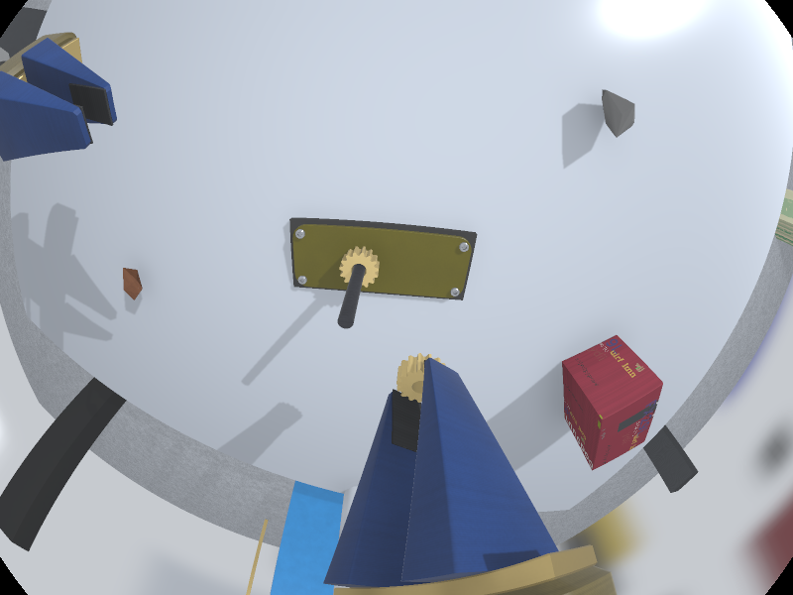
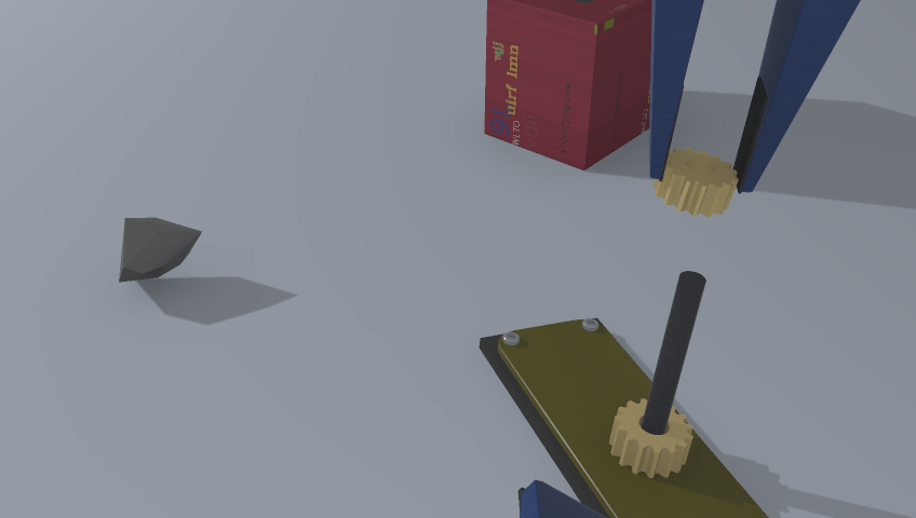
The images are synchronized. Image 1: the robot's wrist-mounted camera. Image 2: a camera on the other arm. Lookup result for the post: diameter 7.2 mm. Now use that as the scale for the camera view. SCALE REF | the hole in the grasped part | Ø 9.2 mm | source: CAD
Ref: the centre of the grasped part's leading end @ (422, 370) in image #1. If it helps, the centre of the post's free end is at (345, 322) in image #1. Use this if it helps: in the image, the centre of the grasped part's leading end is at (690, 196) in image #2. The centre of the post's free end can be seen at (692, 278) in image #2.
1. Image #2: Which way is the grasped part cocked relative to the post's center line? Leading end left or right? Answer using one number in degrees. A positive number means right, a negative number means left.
-4.8
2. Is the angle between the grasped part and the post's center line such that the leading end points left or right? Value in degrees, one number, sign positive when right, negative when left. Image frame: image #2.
-4.8
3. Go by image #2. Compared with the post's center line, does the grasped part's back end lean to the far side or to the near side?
near side
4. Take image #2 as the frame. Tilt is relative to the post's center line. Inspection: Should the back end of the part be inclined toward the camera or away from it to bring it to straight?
The back end should be inclined 2.0° away from the camera.
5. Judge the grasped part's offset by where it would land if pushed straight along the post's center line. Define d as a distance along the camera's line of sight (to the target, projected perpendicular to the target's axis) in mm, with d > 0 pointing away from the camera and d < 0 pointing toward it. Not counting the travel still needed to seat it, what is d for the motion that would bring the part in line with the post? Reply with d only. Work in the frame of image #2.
-43.4
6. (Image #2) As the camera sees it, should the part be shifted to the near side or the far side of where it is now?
the near side
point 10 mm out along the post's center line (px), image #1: (342, 336)
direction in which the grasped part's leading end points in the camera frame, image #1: [0.08, -0.53, 0.84]
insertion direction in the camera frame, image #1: [0.00, -0.50, 0.86]
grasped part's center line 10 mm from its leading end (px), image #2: (700, 168)
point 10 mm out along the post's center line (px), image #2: (701, 246)
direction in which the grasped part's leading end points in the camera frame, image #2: [-0.16, 0.81, 0.57]
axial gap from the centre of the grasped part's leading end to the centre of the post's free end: 2.8 mm
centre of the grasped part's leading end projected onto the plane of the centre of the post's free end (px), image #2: (688, 204)
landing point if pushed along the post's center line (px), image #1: (422, 366)
